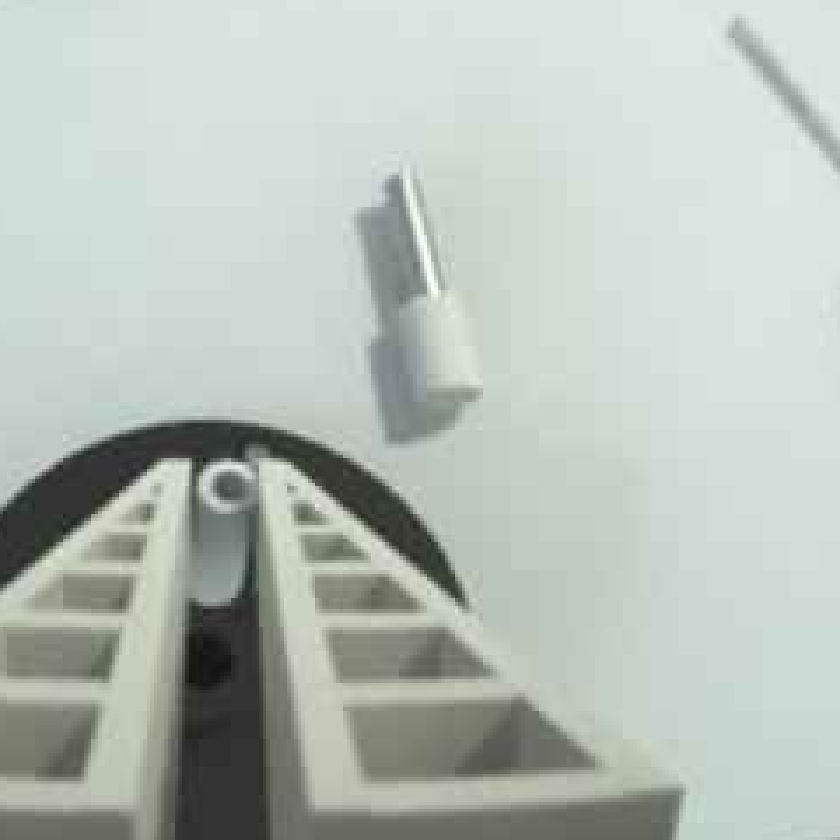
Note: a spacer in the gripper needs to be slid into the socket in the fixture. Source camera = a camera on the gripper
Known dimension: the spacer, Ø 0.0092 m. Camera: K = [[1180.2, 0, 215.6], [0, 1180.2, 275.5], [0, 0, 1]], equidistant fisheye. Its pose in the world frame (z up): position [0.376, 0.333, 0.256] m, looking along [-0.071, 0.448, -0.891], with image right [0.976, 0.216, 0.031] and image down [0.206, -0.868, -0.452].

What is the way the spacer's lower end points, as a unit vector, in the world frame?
[0.00, -0.28, -0.96]

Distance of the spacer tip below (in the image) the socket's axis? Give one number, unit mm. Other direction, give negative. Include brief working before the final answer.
Lower end at [211, 580], socket at [203, 659]
Gap along the axis ≈ 35.7 mm
Pushed straight in, it lands at [206, 619]
Its miss has a component of 39.9 px toward the top of the picture
Scale that way ≈ 5.14 px/mm
Offset = 39.9 / 5.14 = 7.8 mm
Final answer: -7.8

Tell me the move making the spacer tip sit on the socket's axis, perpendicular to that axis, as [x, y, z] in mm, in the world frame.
[1.2, -7.7, 0.0]

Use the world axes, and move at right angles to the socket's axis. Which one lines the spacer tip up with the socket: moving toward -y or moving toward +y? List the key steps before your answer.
Move to the right ≈ -0.5 mm, along [0.98, 0.22, 0.00]
Move toward the bottom of the picture ≈ 7.8 mm, along [0.22, -0.98, 0.00]
y: -0.5 × 0.22 + 7.8 × -0.98 = -7.8 mm
Final answer: -y

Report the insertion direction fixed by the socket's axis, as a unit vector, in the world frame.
[0.00, 0.00, -1.00]

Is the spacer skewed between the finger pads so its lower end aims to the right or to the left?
Left

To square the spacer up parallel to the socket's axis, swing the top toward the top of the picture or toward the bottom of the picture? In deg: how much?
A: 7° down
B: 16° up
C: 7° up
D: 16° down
D

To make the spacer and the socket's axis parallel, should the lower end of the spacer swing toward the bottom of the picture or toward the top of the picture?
Up
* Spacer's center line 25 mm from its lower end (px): [227, 500]
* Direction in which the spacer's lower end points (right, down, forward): [-0.09, 0.68, 0.73]
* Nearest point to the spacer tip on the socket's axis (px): [208, 627]
